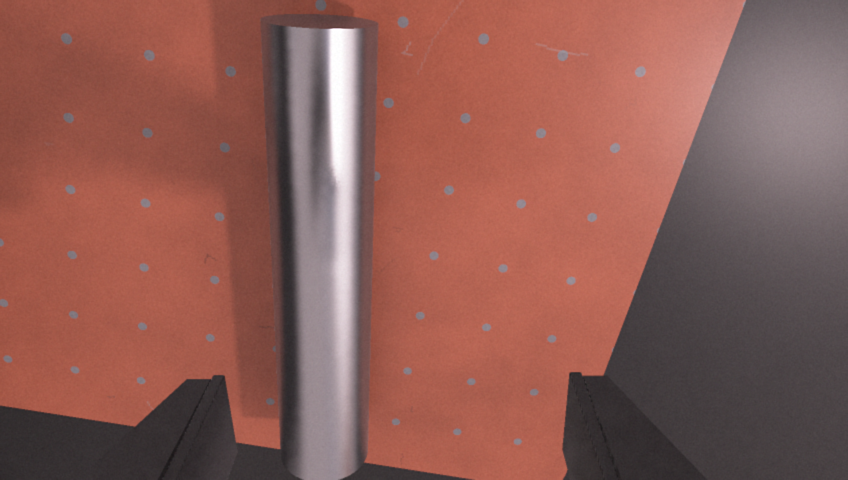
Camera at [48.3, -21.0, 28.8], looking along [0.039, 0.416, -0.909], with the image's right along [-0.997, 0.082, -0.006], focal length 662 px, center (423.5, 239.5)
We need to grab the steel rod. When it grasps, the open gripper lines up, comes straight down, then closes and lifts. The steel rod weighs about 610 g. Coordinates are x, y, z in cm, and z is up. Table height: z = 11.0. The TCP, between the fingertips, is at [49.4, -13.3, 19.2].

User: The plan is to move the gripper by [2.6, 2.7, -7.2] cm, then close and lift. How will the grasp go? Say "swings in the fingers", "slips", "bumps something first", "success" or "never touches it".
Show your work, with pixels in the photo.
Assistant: Open fingertips: [231, 333] and [432, 331]
Their height above the table: 1.0 cm
Way in: clear.
The fingers overlap it by 1.7 cm from their tips.
Width at the pads: 2.8 cm
Once gripped, the pads press on it head-on.
Weight: about 610 g
Center of mass: [322, 267], 2.4 cm horizontally from the middle of where it's gripped
The pads can hold that.
Answer: success
